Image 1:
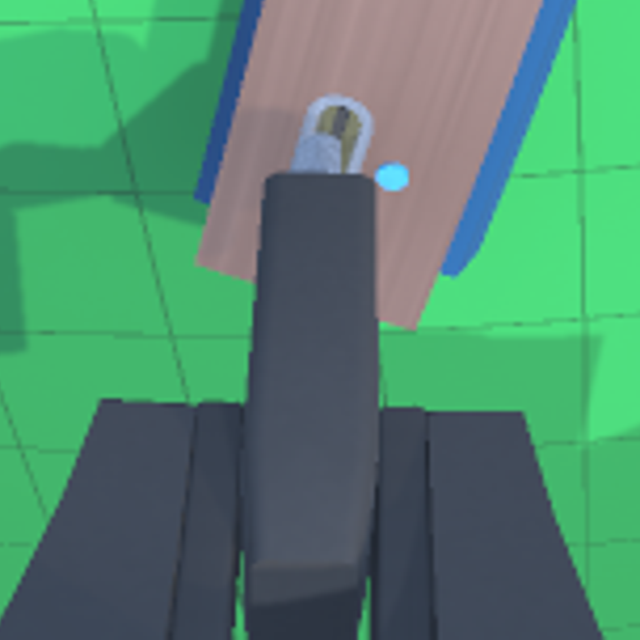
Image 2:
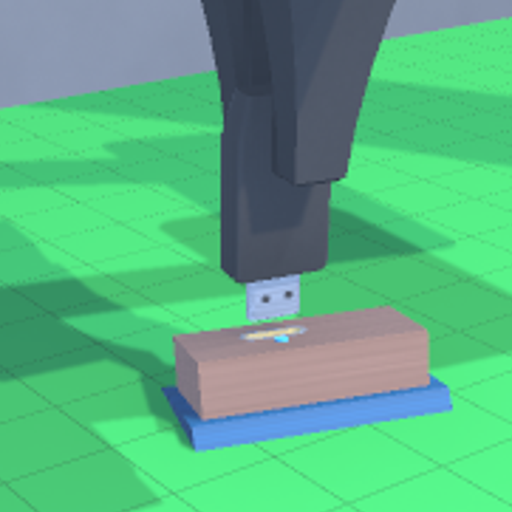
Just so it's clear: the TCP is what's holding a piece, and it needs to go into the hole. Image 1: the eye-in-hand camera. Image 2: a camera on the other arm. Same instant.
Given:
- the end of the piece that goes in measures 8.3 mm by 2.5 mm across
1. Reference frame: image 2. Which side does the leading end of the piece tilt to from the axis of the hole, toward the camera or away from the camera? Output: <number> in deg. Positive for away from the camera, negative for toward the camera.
10
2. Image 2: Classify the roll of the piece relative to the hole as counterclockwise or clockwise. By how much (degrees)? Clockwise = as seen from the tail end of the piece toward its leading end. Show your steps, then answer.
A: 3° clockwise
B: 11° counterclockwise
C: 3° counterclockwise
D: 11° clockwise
Across its leading end, its midline runs from (247, 319) to (297, 310)
Matched to the hole, that would run from (245, 317) to (299, 312)
So it's rolled about 11° counterclockwise
Answer: B
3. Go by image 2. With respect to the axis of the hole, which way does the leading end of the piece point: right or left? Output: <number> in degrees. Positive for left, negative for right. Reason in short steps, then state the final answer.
Leading end at (272, 315)
20 mm back along its center line: (276, 181)
If it were straight, that would be at (263, 175)
The difference has a component of 12.8 px right
At about 7.25 px/mm, that's 12.8 / 7.25 = 1.8 mm
Its tail end leans asin(1.8 / 20) = 5° that way, so its leading end points left
Answer: 5
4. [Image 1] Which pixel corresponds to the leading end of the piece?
(320, 182)
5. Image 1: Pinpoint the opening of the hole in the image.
(329, 155)
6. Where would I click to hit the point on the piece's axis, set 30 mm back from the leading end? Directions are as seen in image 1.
(304, 577)
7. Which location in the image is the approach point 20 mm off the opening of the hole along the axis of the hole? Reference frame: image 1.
(249, 382)
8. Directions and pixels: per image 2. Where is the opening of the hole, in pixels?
(273, 333)
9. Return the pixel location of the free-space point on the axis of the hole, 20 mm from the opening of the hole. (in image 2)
(263, 195)
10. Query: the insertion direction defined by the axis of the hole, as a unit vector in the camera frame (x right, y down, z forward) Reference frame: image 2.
[0.05, 0.94, 0.34]
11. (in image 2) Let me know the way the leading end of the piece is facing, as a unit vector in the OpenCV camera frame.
[-0.04, 0.87, 0.49]
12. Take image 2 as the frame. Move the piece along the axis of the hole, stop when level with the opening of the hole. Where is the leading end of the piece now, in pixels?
(273, 333)
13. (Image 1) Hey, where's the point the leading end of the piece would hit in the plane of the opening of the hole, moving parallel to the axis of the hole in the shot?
(329, 154)
